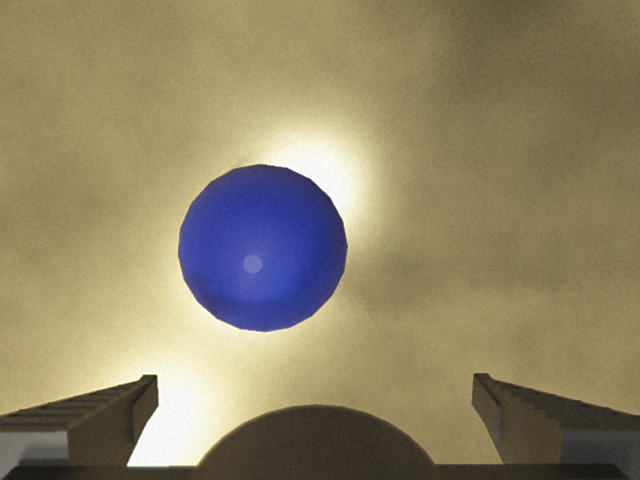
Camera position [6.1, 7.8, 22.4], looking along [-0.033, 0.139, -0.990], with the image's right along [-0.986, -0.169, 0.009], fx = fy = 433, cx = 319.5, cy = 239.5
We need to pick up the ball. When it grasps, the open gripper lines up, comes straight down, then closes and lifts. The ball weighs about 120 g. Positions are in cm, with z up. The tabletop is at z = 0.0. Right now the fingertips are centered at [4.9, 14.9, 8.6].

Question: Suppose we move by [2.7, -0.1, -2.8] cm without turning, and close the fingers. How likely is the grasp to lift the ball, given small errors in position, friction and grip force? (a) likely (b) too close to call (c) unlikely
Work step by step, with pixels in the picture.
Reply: Open fingertips: [118, 342] and [383, 341]
Their height above the table: 5.8 cm
Way in: clear.
Between the pads: nothing. They close 0.1 cm to the side of it.
Answer: c
